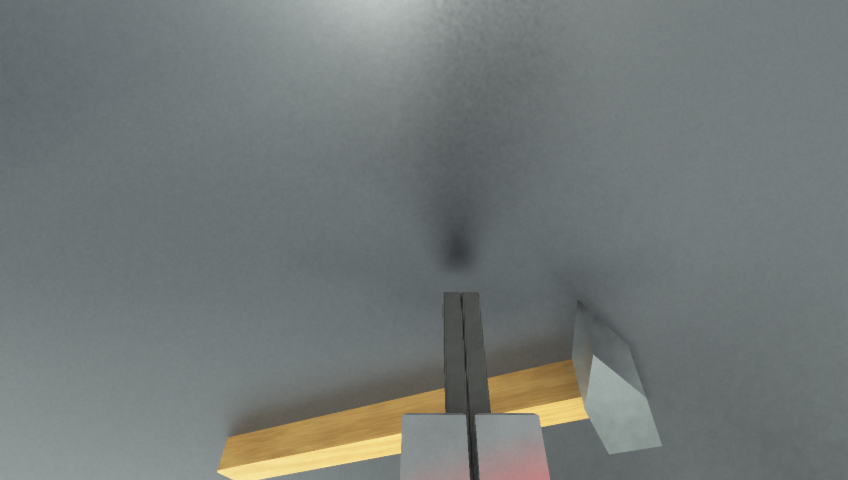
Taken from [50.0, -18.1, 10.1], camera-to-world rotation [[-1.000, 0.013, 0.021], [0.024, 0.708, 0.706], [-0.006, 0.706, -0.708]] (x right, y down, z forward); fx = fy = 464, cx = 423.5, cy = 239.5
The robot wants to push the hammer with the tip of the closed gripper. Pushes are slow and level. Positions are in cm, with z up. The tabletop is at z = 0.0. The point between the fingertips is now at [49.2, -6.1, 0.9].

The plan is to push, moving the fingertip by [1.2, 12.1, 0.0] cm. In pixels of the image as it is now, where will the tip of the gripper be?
[429, 447]

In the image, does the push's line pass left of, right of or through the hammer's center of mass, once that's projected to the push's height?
Left of it

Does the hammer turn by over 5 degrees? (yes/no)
yes

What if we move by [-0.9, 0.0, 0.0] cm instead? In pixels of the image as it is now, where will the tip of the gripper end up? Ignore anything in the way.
[488, 300]
